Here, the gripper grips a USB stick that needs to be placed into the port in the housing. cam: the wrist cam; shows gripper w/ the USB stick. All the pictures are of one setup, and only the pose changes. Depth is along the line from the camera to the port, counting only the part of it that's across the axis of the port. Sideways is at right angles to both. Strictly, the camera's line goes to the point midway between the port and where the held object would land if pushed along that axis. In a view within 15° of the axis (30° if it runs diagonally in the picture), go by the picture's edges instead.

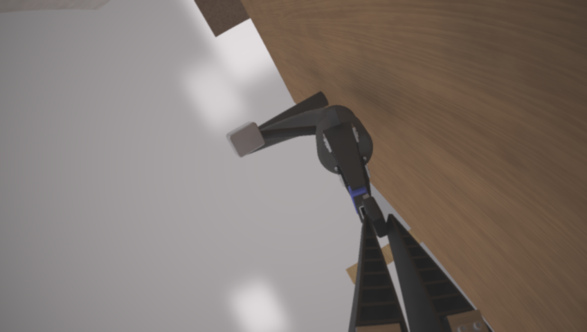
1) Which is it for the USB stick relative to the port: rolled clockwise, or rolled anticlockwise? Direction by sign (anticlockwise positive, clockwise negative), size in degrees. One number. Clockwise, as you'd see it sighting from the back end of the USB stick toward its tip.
+3.4
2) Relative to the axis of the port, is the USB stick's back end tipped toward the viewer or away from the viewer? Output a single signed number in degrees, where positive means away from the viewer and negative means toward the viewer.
-8.6
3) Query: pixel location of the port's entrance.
[365, 212]

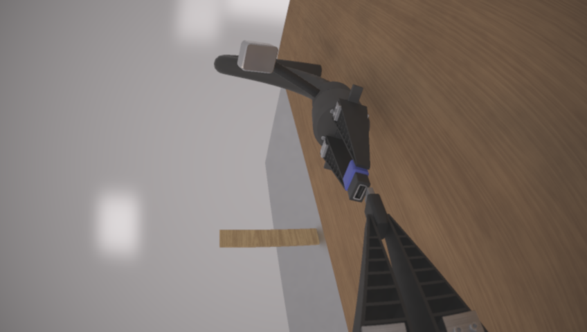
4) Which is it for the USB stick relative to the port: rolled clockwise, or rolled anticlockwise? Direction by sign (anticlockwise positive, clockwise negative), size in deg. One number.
+14.6
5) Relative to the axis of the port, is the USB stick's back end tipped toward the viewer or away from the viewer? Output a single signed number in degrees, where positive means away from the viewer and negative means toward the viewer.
-2.1
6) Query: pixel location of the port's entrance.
[360, 192]

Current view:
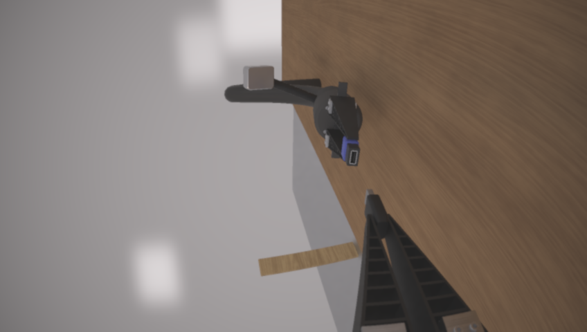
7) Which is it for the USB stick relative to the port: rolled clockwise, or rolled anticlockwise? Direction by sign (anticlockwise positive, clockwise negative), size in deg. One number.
+2.5
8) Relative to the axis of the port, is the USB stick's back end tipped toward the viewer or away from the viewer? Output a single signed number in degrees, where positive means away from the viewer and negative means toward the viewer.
-0.6
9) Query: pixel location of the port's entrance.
[353, 157]

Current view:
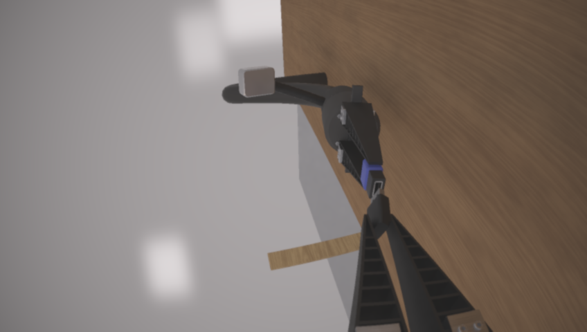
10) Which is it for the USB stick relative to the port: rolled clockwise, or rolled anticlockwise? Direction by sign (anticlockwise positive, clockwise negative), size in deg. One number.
-24.2
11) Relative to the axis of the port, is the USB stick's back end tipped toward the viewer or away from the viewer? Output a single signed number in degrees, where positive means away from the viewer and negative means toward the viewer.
-5.9
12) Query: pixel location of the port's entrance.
[377, 189]

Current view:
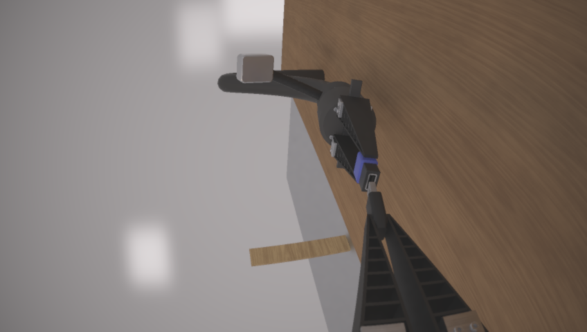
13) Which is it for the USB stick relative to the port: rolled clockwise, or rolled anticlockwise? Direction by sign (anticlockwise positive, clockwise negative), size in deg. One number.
+8.5
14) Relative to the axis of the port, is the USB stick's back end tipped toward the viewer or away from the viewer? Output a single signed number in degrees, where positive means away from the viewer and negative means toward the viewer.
+10.0
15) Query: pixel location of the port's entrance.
[371, 182]

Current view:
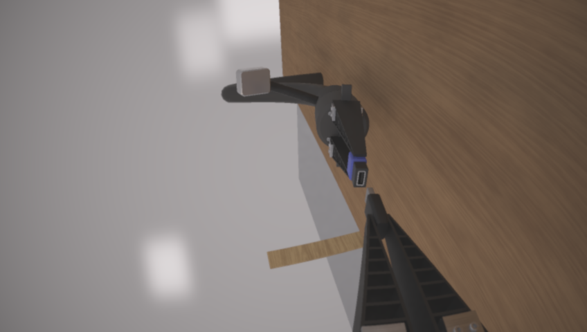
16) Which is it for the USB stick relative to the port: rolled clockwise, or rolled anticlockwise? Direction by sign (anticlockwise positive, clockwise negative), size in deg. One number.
0.0
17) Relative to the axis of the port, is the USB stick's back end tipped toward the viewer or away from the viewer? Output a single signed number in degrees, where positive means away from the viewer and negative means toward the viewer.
-0.4
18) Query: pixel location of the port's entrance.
[361, 178]
